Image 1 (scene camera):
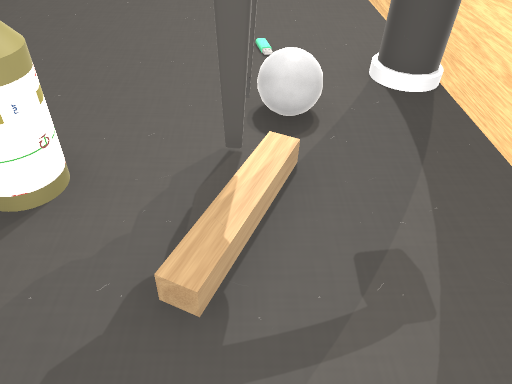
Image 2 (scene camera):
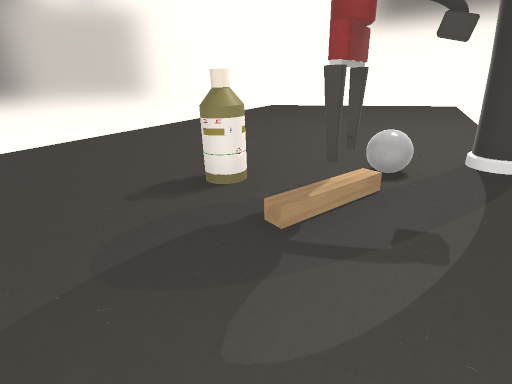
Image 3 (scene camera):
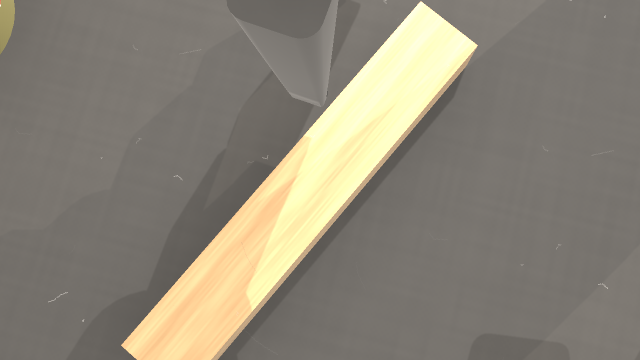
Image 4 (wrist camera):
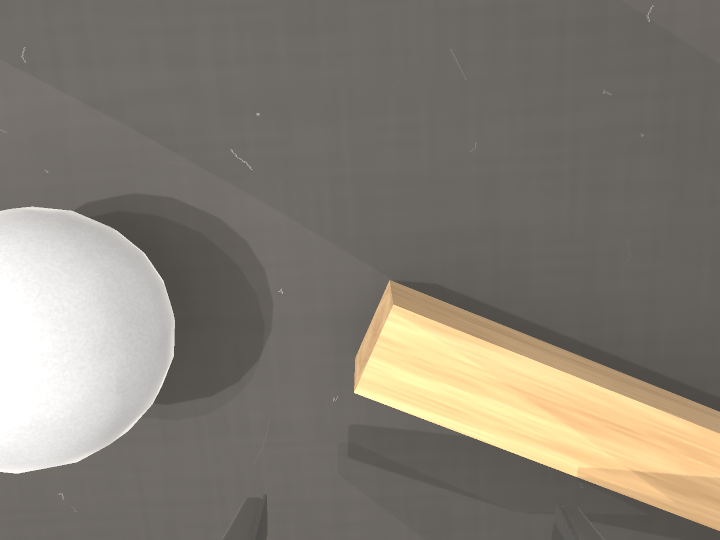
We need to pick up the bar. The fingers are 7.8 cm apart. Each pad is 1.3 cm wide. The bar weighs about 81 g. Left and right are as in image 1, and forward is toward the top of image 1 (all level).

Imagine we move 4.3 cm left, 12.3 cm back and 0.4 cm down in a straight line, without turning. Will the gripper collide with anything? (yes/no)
no
